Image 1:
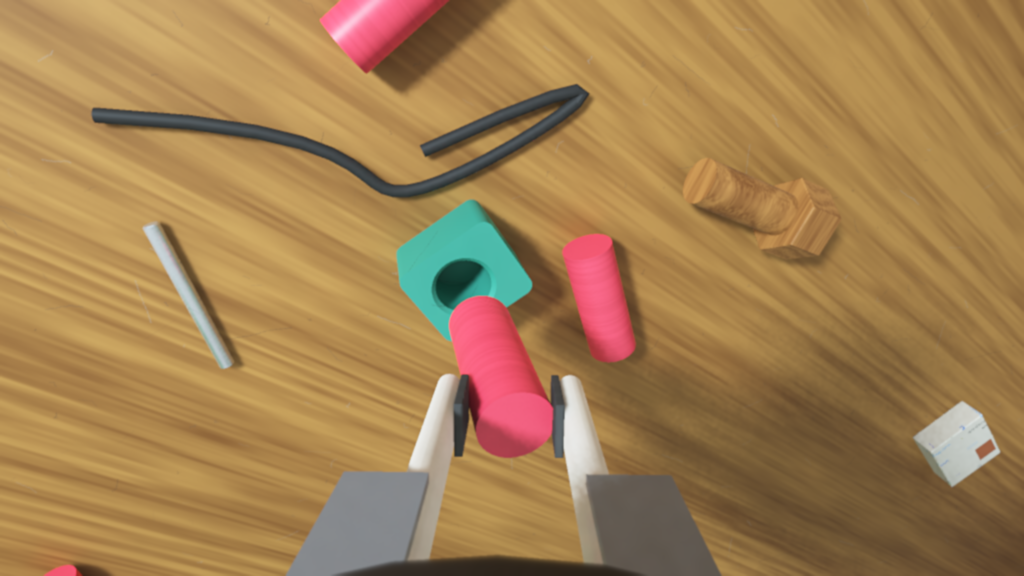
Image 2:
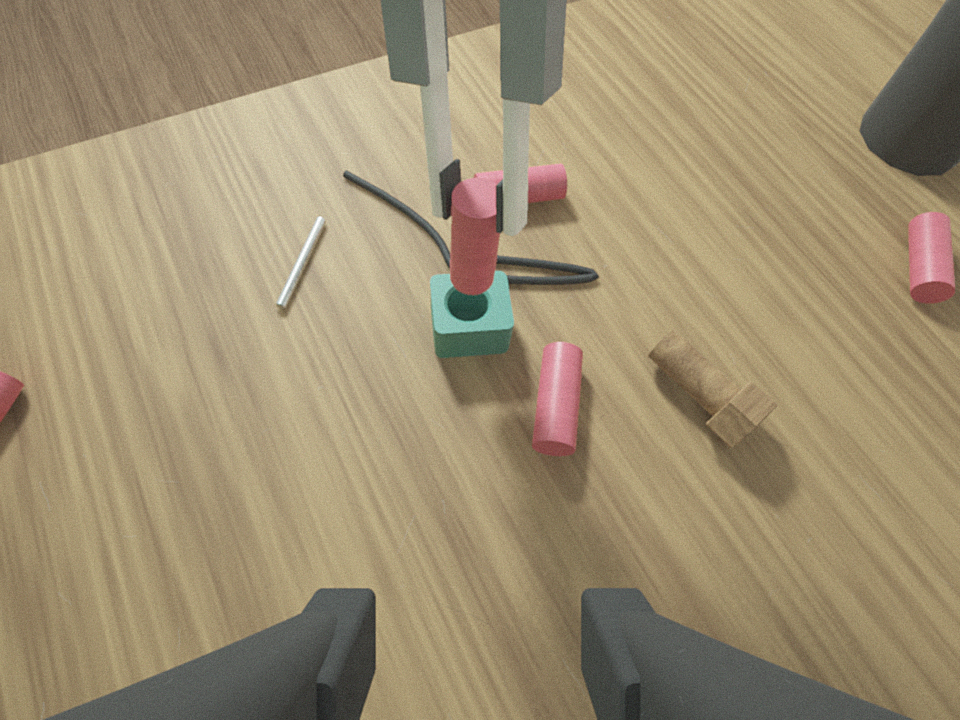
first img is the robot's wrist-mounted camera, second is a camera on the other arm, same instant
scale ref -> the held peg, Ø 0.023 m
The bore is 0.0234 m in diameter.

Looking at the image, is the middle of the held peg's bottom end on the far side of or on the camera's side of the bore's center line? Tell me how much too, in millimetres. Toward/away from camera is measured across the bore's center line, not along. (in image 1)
far side, 1.6 mm
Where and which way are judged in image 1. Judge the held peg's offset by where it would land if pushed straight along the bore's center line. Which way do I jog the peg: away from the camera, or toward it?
toward
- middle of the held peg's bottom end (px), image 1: [479, 323]
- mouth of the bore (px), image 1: [464, 288]
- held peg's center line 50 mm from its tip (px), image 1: [509, 406]
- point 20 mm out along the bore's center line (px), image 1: [472, 311]
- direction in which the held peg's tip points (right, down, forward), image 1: [-0.22, -0.43, 0.88]
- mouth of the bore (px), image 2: [467, 302]
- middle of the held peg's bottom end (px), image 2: [471, 276]
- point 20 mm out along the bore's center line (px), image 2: [469, 281]
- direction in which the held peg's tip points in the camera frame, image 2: [-0.06, 0.46, 0.89]
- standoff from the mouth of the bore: 27.8 mm
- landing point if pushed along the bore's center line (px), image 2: [469, 304]
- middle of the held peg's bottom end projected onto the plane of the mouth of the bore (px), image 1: [468, 290]
